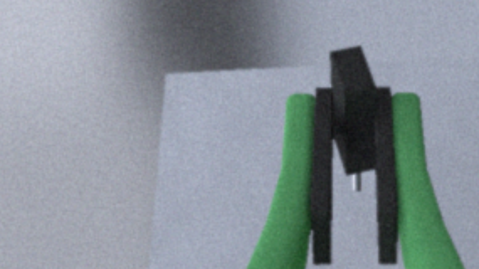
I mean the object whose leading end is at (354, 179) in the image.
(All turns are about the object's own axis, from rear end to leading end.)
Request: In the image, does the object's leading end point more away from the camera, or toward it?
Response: away
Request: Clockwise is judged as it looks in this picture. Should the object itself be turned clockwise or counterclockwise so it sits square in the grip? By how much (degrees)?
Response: clockwise, 14°
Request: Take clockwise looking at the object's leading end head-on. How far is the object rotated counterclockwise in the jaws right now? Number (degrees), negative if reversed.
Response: -14
